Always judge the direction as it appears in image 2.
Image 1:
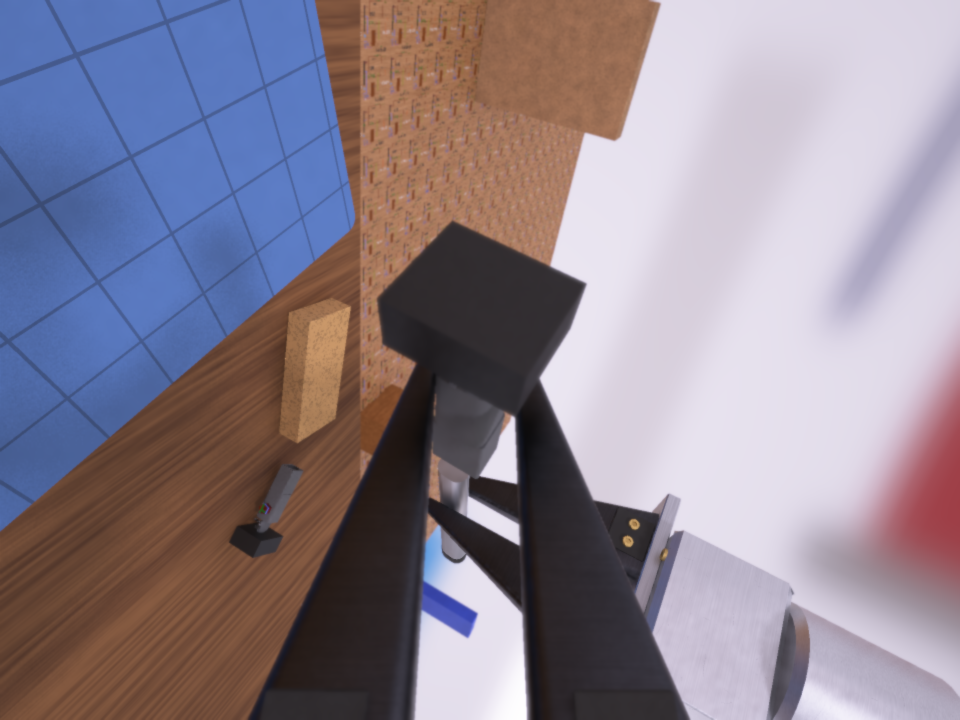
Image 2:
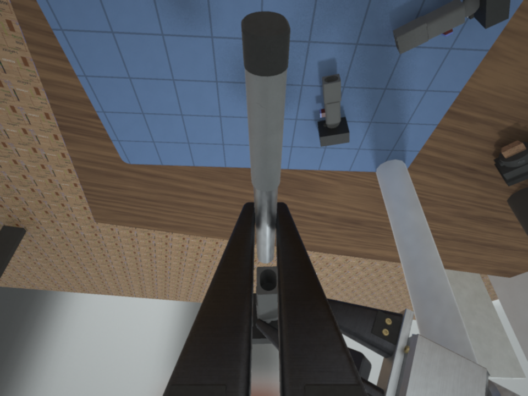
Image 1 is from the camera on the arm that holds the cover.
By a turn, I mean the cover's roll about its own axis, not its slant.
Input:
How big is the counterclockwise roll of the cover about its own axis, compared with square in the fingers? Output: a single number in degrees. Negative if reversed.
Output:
30
